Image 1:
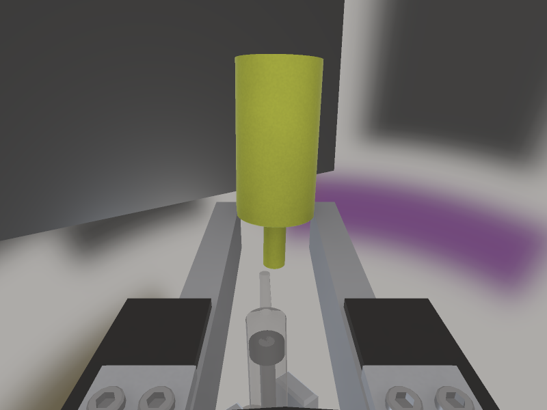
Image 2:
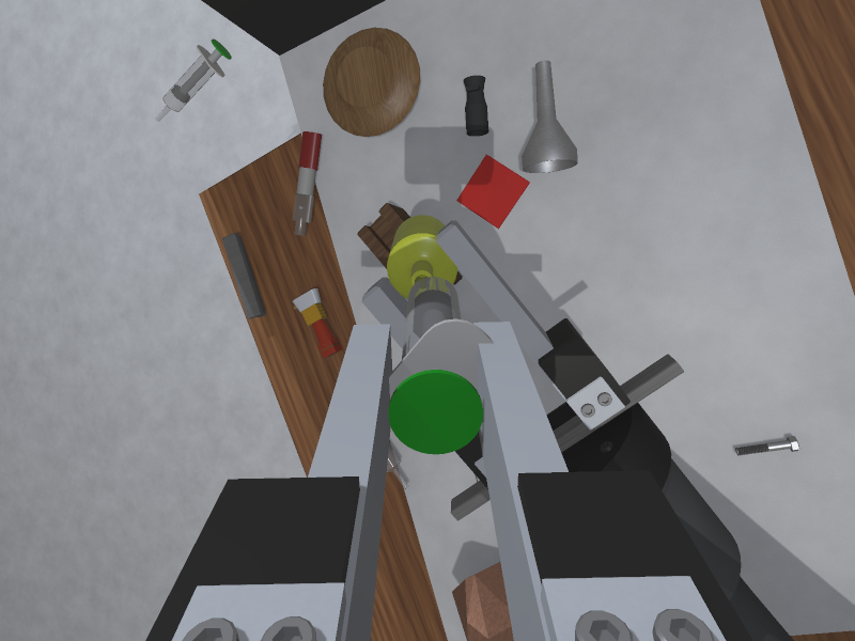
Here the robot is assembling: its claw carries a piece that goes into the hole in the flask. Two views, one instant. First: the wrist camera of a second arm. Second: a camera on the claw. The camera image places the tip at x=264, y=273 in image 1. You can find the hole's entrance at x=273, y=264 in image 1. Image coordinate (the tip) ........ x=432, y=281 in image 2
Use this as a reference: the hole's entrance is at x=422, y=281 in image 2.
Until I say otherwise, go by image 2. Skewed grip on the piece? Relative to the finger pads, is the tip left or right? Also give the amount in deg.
Right, 1°

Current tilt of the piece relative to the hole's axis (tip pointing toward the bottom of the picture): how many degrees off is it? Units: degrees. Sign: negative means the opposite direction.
-3

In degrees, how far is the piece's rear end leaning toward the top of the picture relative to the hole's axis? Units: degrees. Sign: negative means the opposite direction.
-3
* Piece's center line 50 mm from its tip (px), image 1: x=267, y=374
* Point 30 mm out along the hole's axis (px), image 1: x=272, y=325
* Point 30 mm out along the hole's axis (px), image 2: x=421, y=304
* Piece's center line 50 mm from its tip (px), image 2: x=433, y=333
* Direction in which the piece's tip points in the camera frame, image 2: [0.00, -0.37, 0.93]
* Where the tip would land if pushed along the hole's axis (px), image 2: x=432, y=279
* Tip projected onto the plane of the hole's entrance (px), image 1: x=264, y=266
